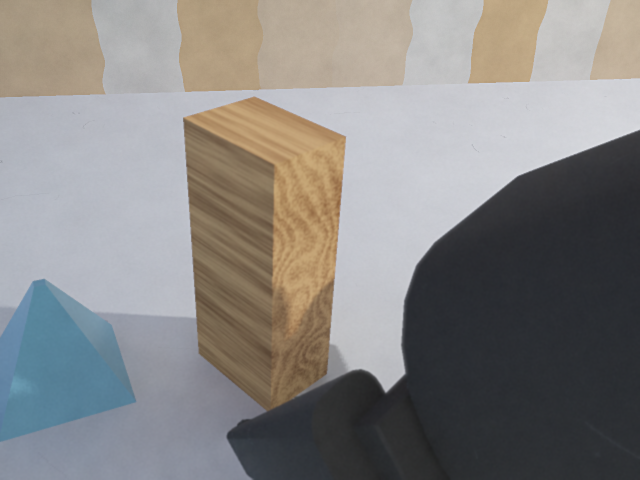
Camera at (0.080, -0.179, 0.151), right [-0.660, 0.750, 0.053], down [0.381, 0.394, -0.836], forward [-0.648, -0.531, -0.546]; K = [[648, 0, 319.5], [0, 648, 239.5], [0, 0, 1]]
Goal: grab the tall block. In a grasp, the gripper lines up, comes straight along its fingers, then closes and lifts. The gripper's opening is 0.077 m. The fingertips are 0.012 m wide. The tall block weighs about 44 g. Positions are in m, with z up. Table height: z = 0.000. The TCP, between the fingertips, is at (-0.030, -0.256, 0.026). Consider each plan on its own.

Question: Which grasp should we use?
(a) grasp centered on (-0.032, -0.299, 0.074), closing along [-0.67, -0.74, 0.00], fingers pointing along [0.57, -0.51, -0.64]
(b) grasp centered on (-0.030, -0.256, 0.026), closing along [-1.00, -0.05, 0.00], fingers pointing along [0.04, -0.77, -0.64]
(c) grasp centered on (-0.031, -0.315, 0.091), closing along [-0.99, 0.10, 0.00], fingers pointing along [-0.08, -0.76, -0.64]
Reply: (a)

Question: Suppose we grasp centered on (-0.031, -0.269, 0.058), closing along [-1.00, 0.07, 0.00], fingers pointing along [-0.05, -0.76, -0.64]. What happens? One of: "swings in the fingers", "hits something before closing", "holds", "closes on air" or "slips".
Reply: slips

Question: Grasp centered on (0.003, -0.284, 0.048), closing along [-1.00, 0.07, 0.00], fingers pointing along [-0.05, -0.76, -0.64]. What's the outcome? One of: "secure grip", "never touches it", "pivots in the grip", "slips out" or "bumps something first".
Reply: bumps something first
